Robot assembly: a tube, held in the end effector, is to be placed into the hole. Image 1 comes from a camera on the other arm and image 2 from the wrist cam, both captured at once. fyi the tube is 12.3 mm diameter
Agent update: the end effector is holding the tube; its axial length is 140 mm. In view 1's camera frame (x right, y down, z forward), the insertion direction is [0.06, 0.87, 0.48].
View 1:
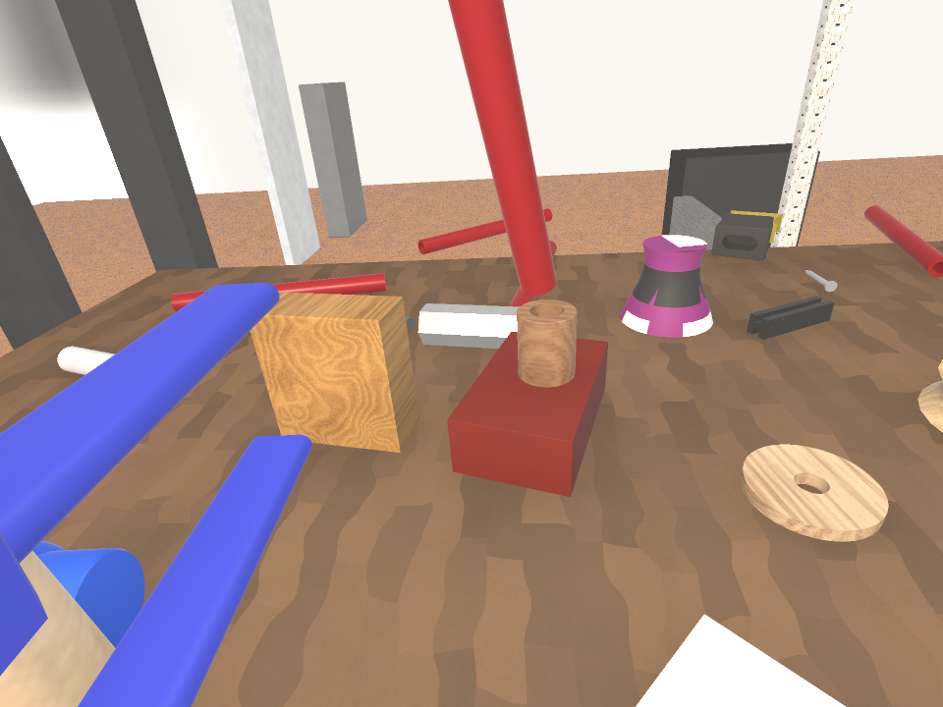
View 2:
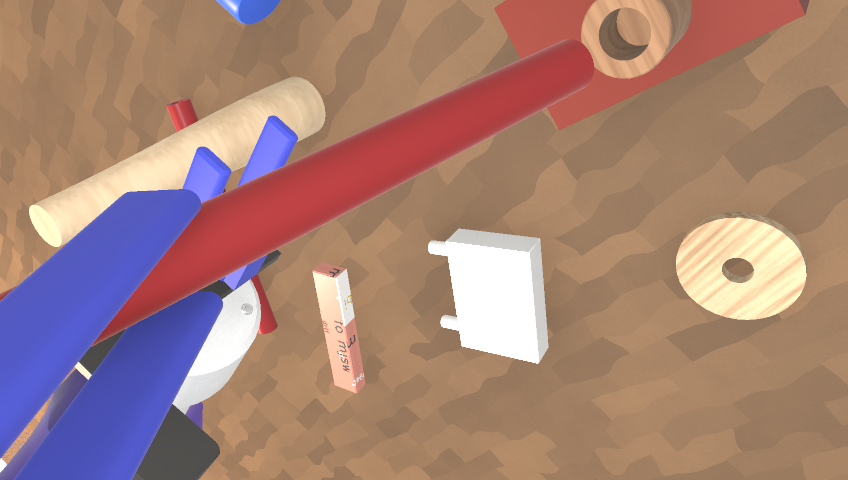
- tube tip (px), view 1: [538, 283]
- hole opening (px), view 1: [546, 310]
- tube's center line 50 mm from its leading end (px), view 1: [506, 138]
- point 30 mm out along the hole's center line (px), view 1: [547, 228]
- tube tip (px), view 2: [572, 64]
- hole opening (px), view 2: [624, 34]
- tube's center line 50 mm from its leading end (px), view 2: [415, 141]
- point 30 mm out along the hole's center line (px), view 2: [586, 66]
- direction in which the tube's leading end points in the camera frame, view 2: [0.74, -0.44, 0.51]
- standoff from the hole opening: 13.6 mm
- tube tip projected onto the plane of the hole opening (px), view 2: [589, 51]
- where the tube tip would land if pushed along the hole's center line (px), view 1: [538, 320]

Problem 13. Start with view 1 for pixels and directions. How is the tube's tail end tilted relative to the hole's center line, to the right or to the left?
left

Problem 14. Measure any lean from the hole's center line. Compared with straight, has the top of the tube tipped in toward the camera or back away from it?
It has tipped 16 degrees in toward the camera.

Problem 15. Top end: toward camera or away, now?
toward

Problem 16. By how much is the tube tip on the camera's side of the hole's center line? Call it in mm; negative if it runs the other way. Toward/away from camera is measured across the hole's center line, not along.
9.0

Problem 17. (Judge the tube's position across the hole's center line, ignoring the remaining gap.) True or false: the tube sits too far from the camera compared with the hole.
False

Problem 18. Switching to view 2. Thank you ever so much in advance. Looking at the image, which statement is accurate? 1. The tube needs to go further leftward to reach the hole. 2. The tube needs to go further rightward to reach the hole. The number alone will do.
2

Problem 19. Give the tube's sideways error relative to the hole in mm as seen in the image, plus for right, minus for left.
-7.9 mm
